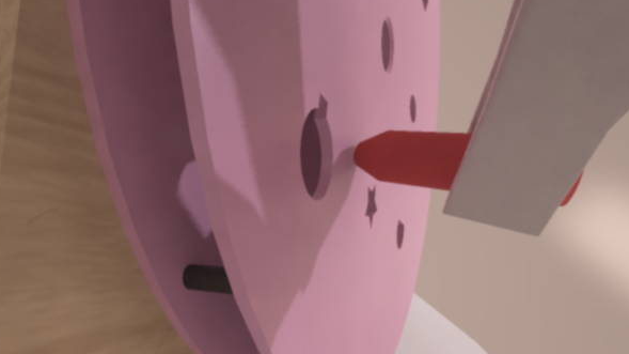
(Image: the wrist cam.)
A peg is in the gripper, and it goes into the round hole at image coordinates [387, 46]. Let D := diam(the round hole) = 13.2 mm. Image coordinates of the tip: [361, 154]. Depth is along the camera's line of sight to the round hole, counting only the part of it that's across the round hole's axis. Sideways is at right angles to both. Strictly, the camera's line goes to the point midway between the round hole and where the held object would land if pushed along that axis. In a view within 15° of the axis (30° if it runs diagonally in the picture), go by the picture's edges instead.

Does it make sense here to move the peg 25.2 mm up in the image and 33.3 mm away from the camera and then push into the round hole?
No. Tilt the peg's tail end 5.5 degrees up in the image and 20.6 degrees away from the camera, pivoting on its tip. Then make that move, and slide it straight in.
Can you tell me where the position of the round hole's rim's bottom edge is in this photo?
[388, 71]
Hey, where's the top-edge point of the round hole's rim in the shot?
[387, 19]
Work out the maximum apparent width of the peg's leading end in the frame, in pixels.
26
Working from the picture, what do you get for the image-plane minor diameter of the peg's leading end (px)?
14
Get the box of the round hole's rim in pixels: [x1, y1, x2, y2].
[382, 19, 393, 71]
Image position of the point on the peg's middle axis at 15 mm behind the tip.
[418, 159]
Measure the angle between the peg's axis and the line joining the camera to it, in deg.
54.6
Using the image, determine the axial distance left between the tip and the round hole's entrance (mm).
1.2
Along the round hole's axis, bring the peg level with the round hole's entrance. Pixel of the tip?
[356, 154]
